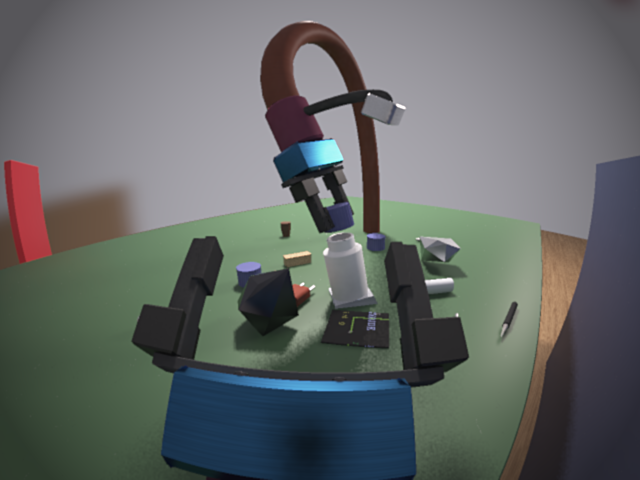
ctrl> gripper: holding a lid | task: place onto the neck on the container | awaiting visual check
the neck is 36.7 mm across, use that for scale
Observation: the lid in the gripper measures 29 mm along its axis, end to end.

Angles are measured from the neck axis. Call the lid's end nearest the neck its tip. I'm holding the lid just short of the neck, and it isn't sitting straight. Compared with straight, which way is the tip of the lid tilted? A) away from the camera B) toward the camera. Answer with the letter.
B

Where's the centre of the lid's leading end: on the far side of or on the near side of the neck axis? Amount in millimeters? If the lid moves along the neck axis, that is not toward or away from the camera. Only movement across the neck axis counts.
Hard to tell from this view: probably between 11.0 mm to the near side and 8.0 mm to the far side. A closer look or another angle would help.
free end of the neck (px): (339, 236)
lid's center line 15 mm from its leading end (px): (336, 217)
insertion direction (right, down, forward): [0.20, 0.93, 0.30]
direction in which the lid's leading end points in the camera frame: [0.26, 0.94, 0.23]
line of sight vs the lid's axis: 78.4°
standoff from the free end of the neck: 11.9 mm
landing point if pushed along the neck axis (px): (340, 236)
